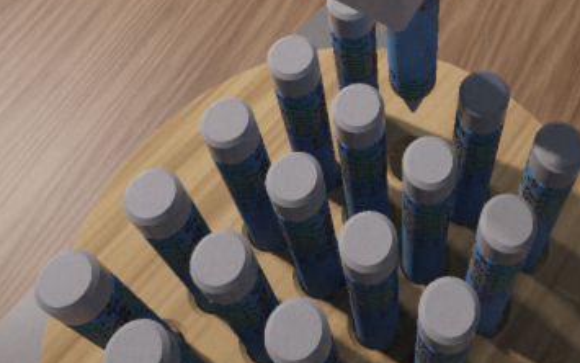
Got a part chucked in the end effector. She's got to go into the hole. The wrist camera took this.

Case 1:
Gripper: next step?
Swing the part's rear end 5° away from the camera, pivoting on its leading end. Then push it straight in.
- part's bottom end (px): (413, 111)
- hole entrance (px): (411, 160)
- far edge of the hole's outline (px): (412, 139)
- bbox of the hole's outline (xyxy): [389, 139, 433, 182]
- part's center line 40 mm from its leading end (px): (411, 41)
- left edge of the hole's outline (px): (389, 160)
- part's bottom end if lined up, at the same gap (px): (412, 111)
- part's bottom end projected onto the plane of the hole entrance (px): (412, 160)
